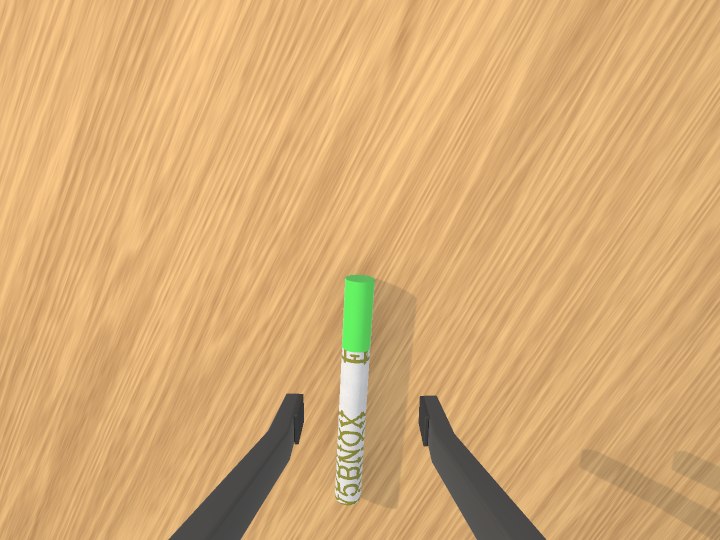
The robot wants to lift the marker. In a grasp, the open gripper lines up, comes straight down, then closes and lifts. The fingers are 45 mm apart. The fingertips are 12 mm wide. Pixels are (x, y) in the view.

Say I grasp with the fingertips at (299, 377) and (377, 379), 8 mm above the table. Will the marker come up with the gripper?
Yes
